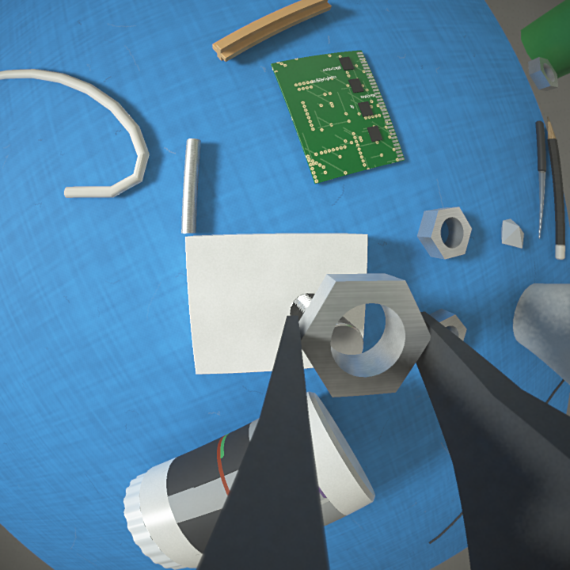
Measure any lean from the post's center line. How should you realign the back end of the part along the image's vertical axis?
Tilt it down

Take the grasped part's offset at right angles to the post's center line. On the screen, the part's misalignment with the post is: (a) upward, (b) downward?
(a) upward

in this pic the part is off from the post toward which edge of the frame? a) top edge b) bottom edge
a

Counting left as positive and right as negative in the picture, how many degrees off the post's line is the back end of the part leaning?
8.3°

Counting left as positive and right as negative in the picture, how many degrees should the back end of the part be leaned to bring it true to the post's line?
-8.3°
